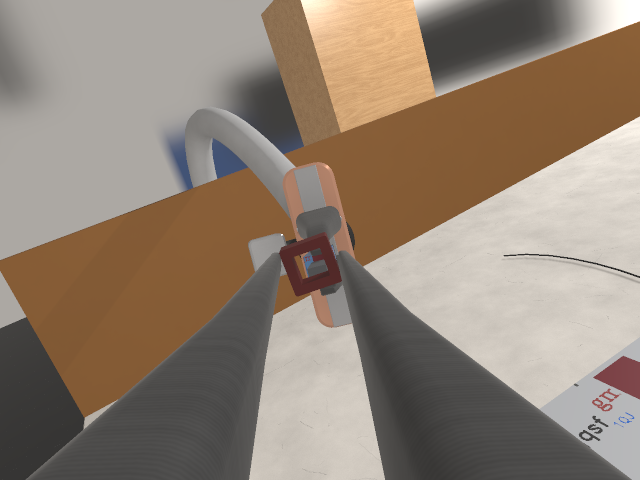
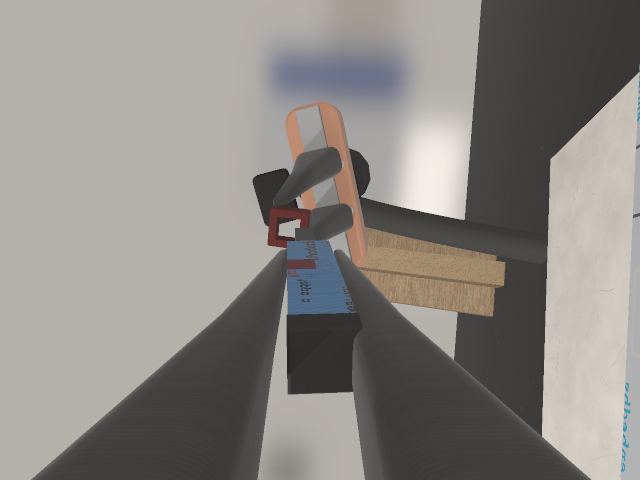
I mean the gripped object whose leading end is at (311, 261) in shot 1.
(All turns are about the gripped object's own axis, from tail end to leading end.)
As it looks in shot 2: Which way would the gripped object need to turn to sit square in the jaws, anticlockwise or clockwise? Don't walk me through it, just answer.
anticlockwise

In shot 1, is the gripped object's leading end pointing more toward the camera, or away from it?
away
